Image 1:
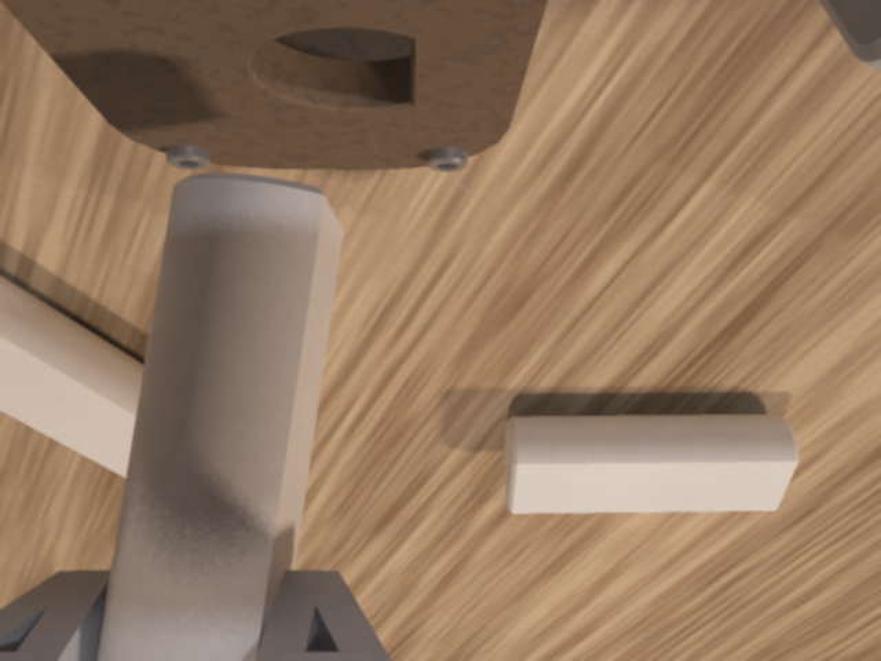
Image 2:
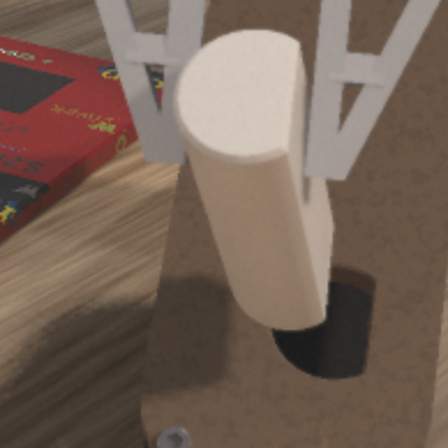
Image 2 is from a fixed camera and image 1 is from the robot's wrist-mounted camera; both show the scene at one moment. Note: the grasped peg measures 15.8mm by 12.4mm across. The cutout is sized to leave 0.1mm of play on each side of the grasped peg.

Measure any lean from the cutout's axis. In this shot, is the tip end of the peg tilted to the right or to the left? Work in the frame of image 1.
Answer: It's tilted to the right.
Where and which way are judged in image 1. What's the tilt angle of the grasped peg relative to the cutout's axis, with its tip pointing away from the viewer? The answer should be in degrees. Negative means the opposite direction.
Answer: -3
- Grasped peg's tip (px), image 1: x=278, y=200
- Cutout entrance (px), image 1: x=353, y=74
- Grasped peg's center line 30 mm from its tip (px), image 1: x=219, y=590
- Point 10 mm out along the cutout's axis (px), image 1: x=351, y=195
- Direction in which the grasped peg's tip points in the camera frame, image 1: [0.13, -0.99, 0.10]
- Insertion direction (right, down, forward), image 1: [0.00, -0.99, 0.14]
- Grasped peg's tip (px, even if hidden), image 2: x=293, y=273
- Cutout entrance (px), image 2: x=333, y=321
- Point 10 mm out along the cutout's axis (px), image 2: x=337, y=286
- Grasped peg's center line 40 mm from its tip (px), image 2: x=253, y=111
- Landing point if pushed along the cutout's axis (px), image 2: x=290, y=310
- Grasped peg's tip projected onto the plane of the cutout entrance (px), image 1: x=281, y=69
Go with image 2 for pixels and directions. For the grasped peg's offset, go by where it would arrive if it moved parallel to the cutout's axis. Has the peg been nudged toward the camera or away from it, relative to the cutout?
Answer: Away from it
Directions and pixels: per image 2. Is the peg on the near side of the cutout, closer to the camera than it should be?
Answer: No
